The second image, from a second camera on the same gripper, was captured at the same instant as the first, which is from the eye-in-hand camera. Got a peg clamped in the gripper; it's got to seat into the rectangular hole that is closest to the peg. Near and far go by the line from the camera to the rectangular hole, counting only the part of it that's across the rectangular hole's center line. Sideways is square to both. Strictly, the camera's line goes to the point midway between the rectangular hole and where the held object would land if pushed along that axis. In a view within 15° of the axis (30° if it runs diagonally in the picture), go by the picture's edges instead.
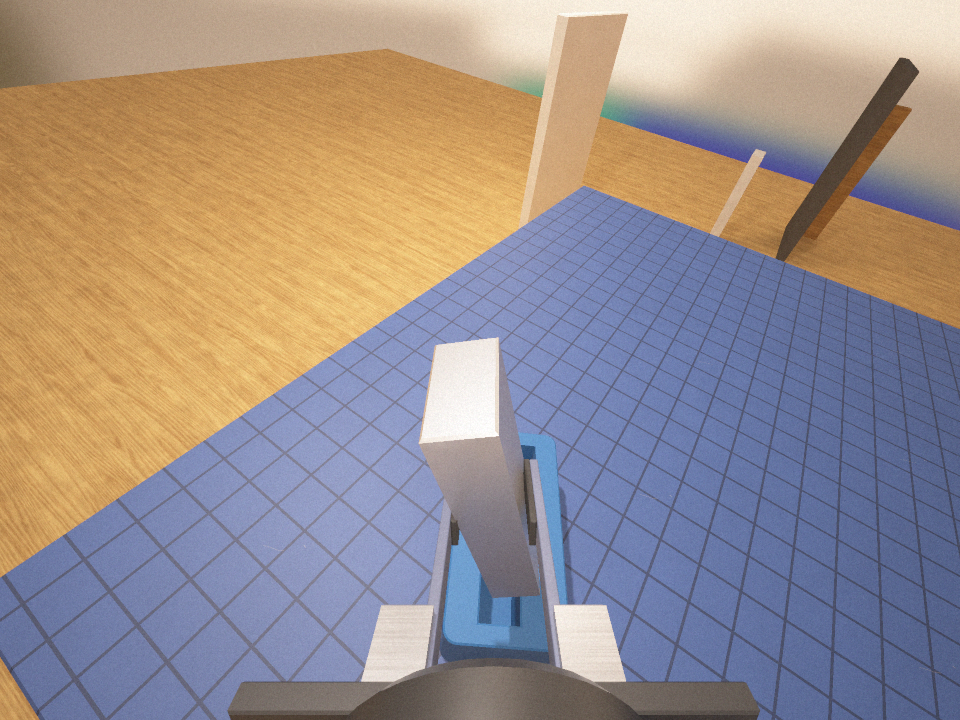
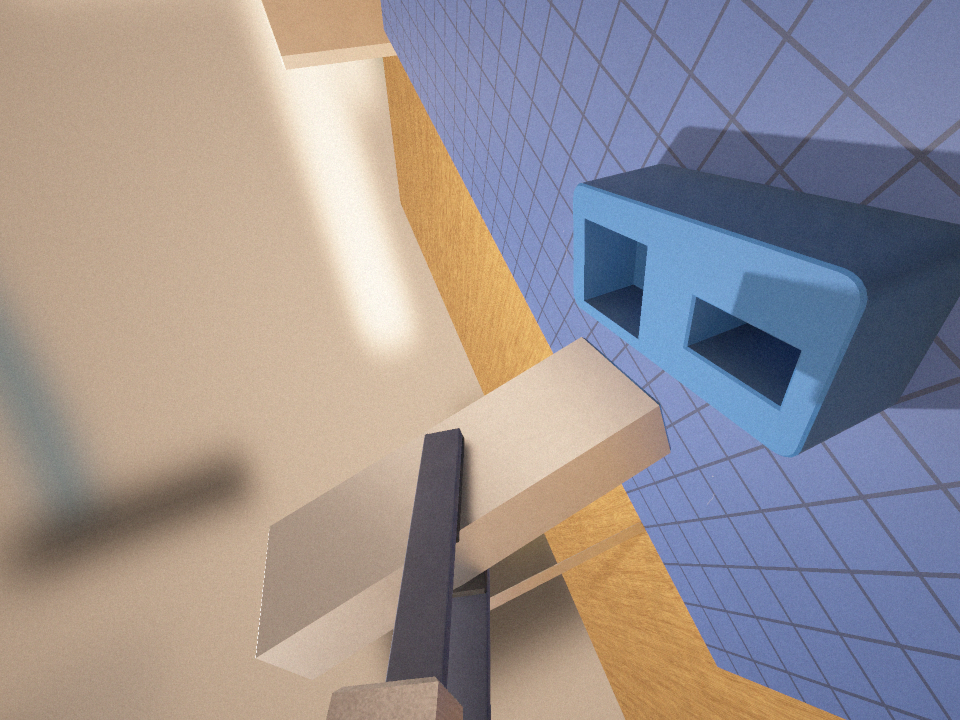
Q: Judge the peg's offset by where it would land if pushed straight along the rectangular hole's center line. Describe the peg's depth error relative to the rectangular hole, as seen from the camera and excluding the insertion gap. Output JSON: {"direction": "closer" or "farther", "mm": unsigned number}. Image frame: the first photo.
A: {"direction": "farther", "mm": 1}
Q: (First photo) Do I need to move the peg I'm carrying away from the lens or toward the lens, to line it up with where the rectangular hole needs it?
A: I need to move it toward the lens.
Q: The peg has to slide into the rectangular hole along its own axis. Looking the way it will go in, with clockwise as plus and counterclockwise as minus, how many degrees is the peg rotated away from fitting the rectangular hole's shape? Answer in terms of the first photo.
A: -2°
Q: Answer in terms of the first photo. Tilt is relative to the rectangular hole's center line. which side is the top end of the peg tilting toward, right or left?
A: left
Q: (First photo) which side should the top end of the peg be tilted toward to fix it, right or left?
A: right
